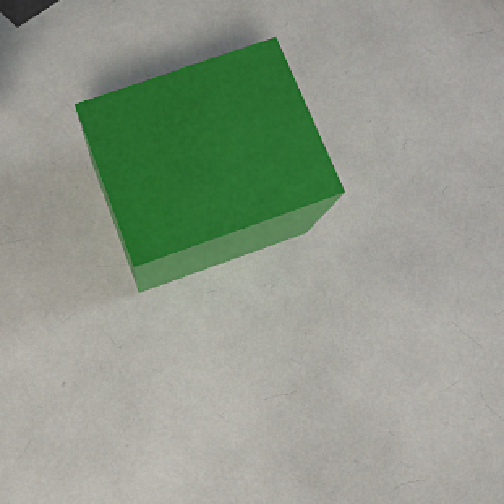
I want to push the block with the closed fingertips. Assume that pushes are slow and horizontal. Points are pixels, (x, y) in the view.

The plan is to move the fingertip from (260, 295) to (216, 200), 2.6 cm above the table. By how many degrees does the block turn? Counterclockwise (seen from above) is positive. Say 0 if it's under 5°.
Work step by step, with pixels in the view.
In the view, it goes mostly up.
The center of mass is at (202, 175). Projected to the push's height, it's at (203, 170).
The push's line passes through the center of mass.
Pushing up, through the center of mass, slides it with almost no turn.
Answer: 0
